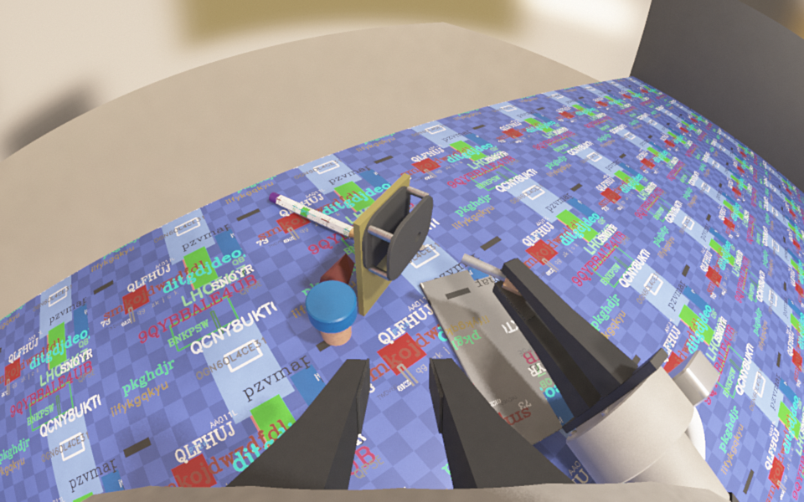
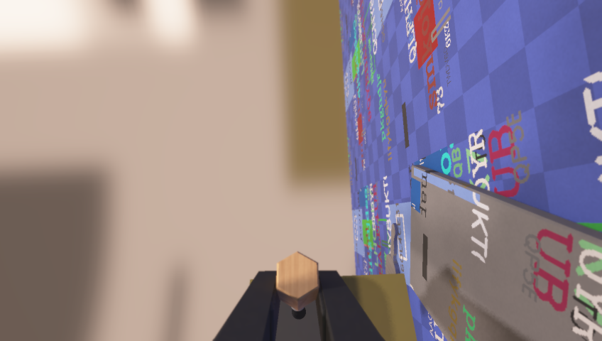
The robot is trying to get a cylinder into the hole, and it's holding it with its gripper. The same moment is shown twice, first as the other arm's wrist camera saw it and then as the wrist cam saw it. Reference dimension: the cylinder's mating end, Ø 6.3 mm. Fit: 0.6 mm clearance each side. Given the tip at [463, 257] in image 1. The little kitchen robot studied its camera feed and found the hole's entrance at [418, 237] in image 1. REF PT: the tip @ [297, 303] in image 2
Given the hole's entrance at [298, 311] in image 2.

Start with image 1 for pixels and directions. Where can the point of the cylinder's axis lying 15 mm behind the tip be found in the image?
[484, 267]
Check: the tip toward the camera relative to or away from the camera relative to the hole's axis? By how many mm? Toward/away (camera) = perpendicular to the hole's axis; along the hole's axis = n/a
0.2 mm toward
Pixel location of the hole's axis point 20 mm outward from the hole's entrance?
[445, 248]
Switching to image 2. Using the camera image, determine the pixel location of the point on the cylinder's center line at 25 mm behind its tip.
[297, 291]
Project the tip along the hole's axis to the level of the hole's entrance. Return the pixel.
[299, 312]
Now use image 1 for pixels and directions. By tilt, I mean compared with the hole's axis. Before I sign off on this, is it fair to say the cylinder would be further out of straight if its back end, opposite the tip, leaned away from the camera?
Yes
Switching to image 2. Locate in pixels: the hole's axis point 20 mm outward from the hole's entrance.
[297, 305]
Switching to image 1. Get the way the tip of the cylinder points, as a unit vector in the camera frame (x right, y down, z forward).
[-0.87, -0.40, 0.28]
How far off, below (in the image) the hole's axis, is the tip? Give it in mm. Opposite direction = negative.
0.7
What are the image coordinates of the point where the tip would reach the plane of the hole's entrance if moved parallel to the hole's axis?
[417, 238]
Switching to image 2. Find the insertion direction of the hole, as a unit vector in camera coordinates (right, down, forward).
[0.02, 0.51, 0.86]
